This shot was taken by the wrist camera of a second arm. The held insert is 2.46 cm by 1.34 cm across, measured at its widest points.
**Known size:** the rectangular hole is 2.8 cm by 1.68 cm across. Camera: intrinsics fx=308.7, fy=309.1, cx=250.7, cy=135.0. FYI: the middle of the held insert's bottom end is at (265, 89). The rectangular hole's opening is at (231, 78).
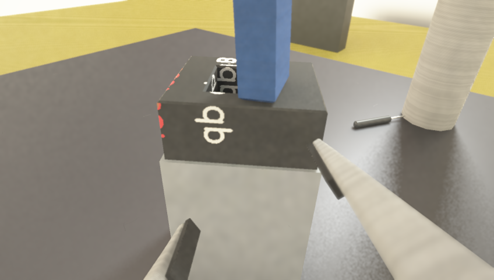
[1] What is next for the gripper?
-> Tilt the held insert's top 3.7° right, pivoting on its tip. Turn it 13.3° counterclockwise, as seen from its top. Move the held insert 13 mm left and 11 mm away from the camera. Then guide it straight in.
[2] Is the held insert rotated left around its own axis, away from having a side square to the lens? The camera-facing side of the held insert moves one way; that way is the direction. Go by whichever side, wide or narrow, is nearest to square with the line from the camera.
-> Yes
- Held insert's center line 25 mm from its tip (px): (265, 20)
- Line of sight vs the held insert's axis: 66.7°
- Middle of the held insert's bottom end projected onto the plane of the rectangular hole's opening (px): (265, 90)
